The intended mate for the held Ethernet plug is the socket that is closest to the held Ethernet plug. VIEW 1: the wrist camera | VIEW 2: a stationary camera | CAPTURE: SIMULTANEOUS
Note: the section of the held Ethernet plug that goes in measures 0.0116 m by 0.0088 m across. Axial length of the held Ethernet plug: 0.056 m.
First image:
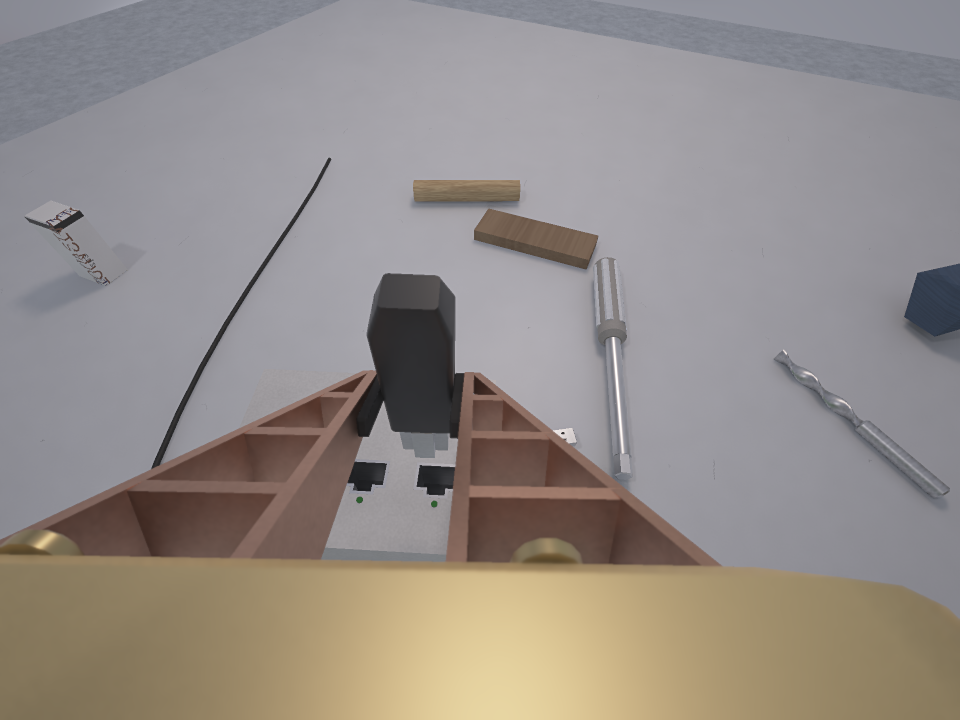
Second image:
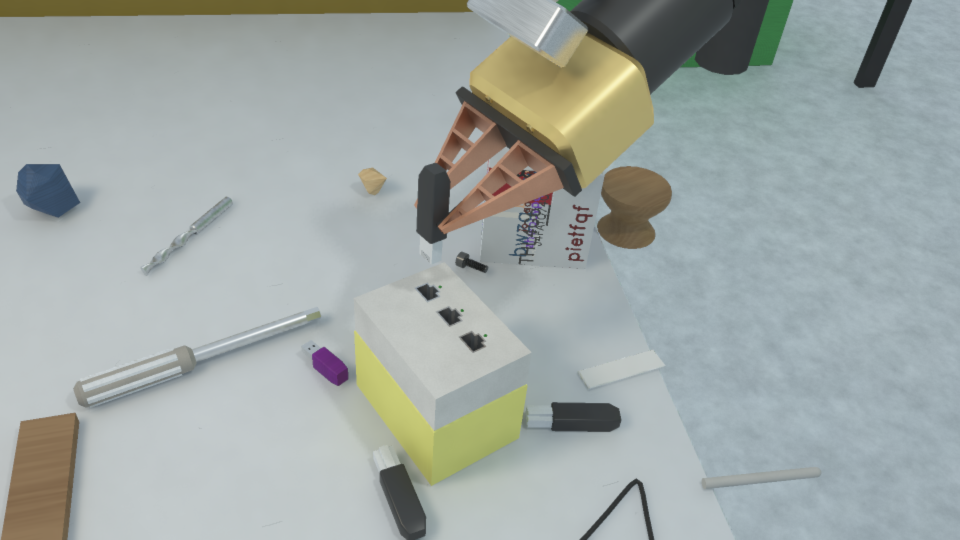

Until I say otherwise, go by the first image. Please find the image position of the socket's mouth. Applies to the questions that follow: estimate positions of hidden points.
(437, 477)
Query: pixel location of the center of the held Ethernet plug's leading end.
(426, 438)
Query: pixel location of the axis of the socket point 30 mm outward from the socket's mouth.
(429, 431)
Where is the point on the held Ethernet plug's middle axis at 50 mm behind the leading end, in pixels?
(412, 316)
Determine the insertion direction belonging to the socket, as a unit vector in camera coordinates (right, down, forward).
[-0.01, 0.61, 0.80]
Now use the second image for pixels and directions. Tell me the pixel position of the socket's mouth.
(427, 292)
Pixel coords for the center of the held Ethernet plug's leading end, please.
(430, 257)
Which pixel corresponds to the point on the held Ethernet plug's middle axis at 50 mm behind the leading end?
(434, 179)
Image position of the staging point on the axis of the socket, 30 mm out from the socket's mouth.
(428, 252)
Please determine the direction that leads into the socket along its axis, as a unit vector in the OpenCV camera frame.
[-0.07, 0.75, 0.66]
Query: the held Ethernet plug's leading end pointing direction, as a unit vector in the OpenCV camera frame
[-0.08, 0.79, 0.61]
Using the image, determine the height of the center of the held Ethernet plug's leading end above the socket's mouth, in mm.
27 mm
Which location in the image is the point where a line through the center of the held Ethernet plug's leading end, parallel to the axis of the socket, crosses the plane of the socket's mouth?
(429, 293)
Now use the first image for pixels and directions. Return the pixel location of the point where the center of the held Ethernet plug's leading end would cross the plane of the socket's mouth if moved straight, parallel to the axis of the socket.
(434, 478)
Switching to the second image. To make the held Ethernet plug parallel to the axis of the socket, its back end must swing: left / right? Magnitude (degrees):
left, 1°
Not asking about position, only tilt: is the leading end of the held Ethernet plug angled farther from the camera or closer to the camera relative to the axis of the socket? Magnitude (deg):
closer, 4°
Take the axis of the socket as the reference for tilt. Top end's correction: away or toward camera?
toward
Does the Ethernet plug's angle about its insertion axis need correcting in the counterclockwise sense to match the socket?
No.
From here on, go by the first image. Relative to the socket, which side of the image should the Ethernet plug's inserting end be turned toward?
Right
